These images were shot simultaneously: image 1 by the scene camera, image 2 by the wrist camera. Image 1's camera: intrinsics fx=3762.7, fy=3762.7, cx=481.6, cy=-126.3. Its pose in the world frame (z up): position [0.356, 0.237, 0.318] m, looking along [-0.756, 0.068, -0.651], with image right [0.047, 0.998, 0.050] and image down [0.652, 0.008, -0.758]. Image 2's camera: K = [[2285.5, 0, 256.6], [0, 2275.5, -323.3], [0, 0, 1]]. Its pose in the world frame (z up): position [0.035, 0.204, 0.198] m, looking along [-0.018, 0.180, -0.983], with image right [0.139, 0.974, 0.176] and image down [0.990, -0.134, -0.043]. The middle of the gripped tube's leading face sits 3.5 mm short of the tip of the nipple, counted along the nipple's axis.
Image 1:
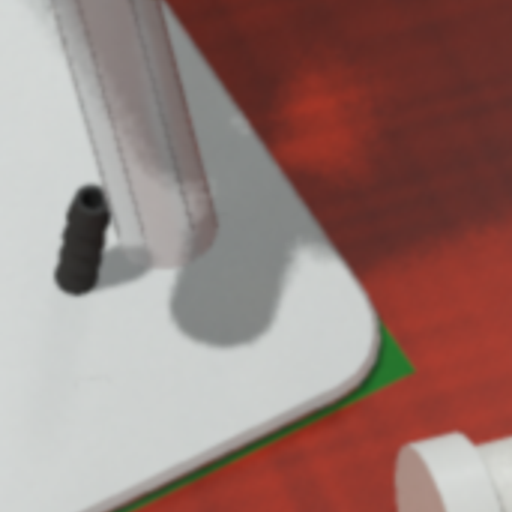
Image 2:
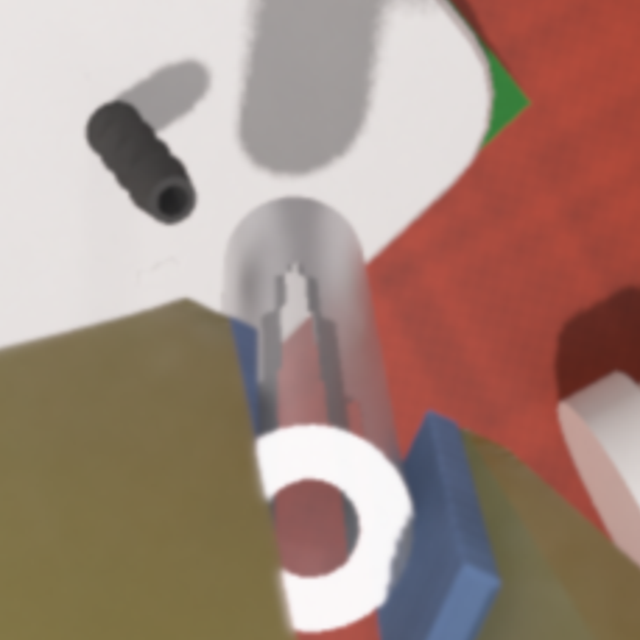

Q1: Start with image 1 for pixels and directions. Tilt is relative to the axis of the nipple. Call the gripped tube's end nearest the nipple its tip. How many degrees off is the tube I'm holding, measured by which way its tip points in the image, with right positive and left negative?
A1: 20°

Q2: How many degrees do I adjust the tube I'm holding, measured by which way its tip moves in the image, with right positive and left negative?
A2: -20°

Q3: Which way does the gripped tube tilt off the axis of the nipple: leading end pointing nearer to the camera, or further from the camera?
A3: nearer

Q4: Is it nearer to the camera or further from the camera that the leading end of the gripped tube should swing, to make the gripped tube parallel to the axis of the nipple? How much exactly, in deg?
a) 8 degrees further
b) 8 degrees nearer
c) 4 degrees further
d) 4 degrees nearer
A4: a

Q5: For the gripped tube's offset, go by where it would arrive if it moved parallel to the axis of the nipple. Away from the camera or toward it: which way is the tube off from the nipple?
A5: toward

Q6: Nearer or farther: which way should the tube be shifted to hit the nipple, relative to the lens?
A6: Farther
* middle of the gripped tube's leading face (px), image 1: [168, 233]
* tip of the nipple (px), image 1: [92, 199]
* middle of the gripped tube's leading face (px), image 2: [294, 265]
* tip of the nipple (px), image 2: [172, 200]
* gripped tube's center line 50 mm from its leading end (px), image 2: [309, 505]
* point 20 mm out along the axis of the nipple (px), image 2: [260, 308]
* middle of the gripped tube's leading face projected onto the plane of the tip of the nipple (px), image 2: [278, 248]
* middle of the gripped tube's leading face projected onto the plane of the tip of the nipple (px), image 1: [164, 250]
